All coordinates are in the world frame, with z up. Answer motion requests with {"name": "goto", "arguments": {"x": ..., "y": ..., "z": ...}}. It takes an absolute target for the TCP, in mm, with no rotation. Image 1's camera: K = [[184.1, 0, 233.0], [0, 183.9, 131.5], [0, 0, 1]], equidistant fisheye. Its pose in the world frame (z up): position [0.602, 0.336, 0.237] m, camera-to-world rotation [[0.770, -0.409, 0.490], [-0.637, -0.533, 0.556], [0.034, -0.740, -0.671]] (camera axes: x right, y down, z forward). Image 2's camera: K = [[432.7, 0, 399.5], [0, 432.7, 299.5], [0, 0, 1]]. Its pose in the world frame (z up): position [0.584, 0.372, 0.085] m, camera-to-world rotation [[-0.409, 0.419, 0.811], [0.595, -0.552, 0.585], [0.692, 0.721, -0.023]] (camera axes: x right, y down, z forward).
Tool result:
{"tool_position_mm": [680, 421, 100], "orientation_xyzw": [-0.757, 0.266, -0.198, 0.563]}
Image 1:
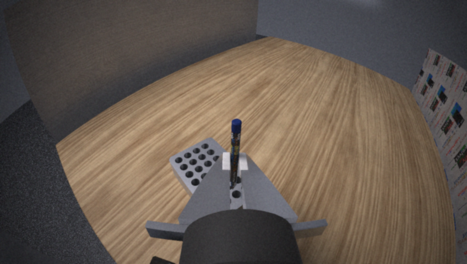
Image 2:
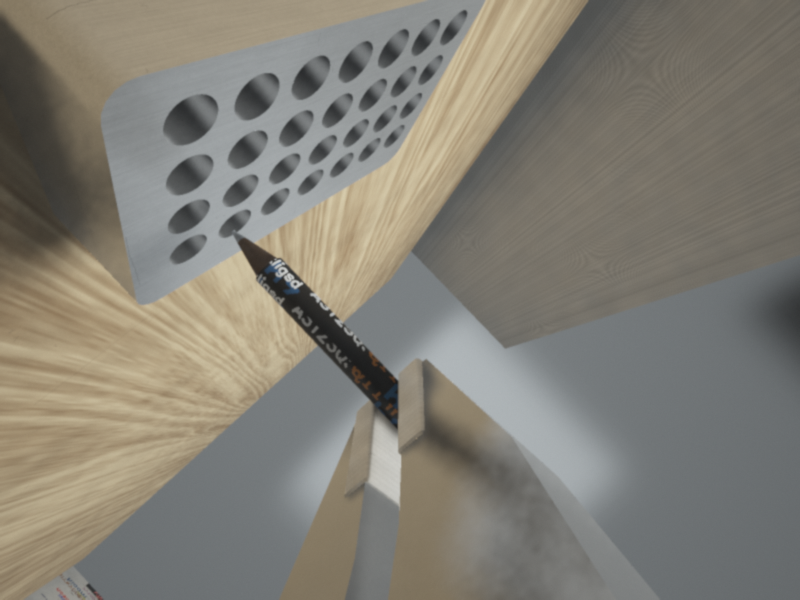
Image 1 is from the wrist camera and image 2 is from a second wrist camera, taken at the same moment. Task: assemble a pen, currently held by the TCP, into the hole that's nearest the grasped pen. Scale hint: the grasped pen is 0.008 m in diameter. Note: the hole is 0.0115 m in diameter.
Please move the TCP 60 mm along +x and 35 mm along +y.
{"name": "goto", "arguments": {"x": 740, "y": 456, "z": 100}}
